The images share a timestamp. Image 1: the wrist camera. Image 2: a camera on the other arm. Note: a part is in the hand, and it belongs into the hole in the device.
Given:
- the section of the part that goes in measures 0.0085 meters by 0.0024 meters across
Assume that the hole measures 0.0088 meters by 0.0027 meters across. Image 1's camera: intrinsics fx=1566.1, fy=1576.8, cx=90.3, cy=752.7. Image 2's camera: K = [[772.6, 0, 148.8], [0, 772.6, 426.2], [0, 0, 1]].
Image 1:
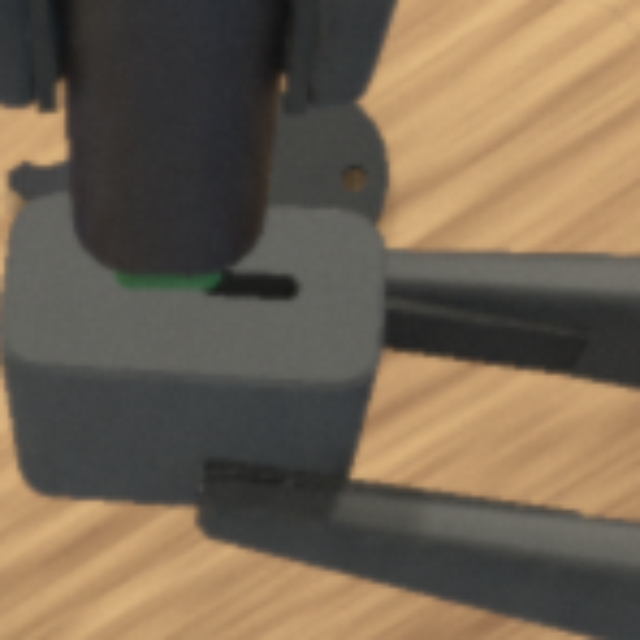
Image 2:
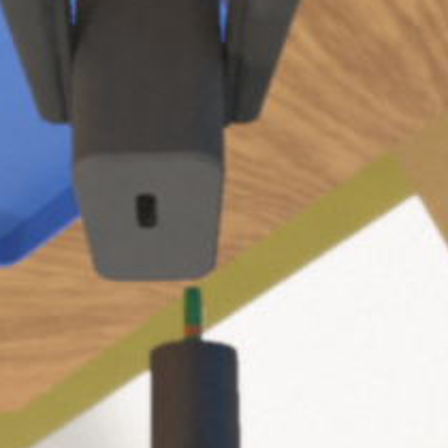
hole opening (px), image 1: [249, 285]
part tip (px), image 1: [167, 277]
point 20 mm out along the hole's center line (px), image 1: [265, 126]
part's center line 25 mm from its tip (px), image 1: [171, 48]
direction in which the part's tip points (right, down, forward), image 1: [0.04, 0.30, 0.95]
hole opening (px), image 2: [146, 211]
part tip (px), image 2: [193, 298]
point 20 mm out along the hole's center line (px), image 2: [147, 362]
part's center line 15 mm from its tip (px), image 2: [195, 408]
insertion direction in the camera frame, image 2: [0.00, -0.97, 0.24]
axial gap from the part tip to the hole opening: 9.0 mm
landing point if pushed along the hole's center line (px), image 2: [192, 236]
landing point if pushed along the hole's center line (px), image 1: [166, 339]

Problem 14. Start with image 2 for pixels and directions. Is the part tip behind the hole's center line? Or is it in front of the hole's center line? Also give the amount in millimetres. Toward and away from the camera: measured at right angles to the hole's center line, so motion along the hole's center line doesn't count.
behind, 6.7 mm

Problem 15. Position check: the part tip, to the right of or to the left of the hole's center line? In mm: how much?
right, 5.9 mm
